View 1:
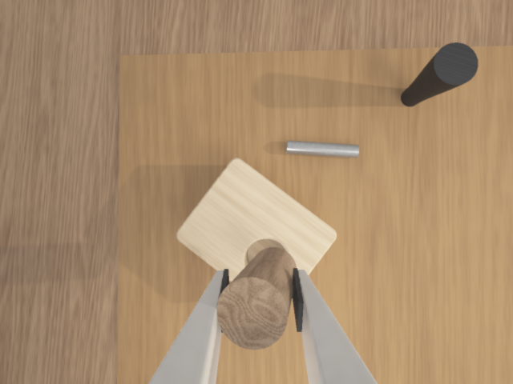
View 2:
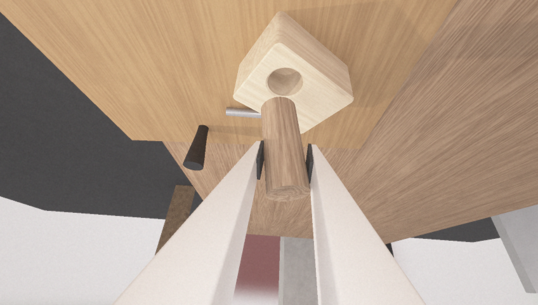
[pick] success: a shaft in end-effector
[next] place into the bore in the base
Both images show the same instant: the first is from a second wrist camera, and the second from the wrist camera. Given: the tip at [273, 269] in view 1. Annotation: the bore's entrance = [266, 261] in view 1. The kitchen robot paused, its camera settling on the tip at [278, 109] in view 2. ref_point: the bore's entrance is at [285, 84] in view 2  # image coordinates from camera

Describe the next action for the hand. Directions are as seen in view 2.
Swing the shaft's rear end 7° left, pivoting on its tip. Shift the shaft 4.6 mm right. Then push it straight in.
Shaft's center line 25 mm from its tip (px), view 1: [267, 281]
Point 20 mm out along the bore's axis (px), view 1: [265, 267]
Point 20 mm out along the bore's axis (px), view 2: [284, 102]
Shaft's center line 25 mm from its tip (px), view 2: [281, 136]
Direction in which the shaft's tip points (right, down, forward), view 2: [-0.07, -0.85, 0.53]
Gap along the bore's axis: 27.7 mm
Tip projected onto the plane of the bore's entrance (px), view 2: [279, 84]
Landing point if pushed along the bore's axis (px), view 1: [273, 260]
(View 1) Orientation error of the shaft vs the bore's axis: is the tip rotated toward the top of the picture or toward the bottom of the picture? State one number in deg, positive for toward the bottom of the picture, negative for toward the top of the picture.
-1
